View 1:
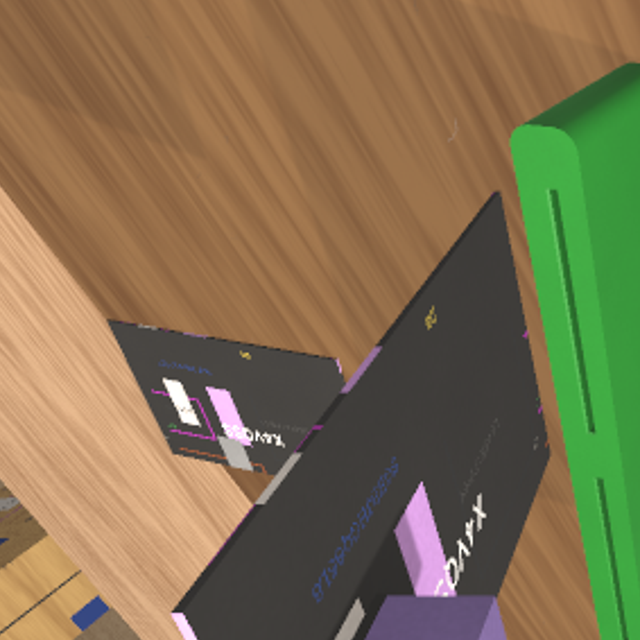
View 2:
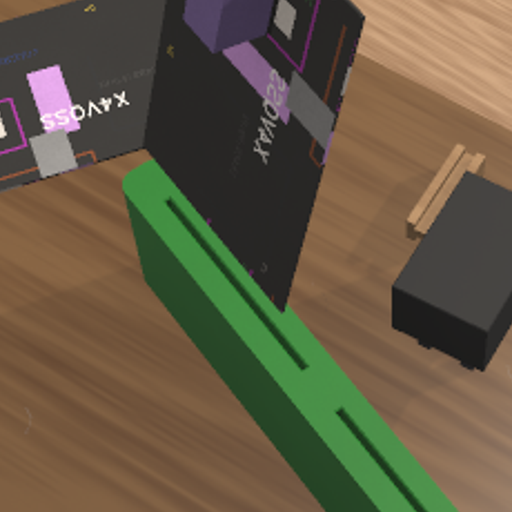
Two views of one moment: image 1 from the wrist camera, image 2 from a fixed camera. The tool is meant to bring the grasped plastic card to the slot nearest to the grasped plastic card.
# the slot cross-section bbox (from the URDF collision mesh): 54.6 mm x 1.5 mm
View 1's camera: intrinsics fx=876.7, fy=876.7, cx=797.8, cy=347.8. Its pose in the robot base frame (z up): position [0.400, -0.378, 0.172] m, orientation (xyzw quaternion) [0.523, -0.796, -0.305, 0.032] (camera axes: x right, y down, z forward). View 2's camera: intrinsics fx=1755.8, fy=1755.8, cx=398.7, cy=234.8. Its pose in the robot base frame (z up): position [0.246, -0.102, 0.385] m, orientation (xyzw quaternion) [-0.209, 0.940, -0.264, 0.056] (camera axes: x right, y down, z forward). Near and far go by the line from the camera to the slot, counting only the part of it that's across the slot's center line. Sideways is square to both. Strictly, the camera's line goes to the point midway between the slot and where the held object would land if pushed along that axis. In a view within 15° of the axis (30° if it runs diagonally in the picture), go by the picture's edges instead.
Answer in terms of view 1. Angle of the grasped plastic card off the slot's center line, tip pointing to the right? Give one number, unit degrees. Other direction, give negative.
-11
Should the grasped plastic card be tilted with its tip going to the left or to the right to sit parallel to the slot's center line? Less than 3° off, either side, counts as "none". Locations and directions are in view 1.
right
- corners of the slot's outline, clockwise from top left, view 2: (166, 203), (172, 200), (305, 363), (299, 367)
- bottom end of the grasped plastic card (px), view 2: (211, 226)
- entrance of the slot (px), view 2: (233, 281)
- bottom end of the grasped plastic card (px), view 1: (525, 334)
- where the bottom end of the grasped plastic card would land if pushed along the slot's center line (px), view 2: (217, 262)
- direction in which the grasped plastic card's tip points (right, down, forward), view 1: [0.00, -0.53, 0.85]
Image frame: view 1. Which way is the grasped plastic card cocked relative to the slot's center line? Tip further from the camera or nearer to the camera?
further
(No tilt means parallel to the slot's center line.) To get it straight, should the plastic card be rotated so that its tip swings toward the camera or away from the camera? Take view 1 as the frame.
Toward the camera
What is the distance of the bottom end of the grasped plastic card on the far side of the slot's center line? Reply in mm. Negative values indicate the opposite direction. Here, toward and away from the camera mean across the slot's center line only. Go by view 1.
-4.4
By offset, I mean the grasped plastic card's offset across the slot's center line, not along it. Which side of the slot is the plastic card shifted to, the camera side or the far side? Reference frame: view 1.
The camera side, 4.4 mm.
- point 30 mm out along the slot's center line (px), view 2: (223, 210)
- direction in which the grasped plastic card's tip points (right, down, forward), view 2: [-0.22, 0.64, 0.74]
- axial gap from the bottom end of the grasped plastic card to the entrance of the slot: 15.3 mm
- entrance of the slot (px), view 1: (573, 322)
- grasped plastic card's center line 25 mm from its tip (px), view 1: (482, 419)
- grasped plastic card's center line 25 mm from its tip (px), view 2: (227, 149)
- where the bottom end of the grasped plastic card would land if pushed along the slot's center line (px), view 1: (567, 293)
